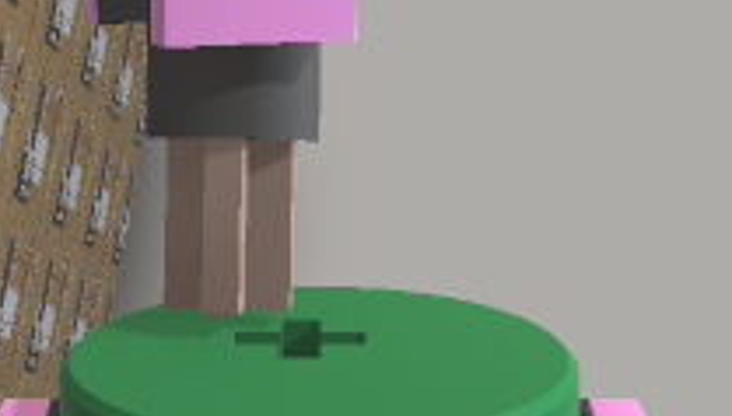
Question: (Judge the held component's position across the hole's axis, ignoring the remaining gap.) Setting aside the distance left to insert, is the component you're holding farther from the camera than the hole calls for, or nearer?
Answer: Farther

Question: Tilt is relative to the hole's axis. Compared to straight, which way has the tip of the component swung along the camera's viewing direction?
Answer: Toward the camera

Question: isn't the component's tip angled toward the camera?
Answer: yes

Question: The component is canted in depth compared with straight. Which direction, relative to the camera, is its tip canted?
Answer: Toward the camera

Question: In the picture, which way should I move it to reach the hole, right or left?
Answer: right

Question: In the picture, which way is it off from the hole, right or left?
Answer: left
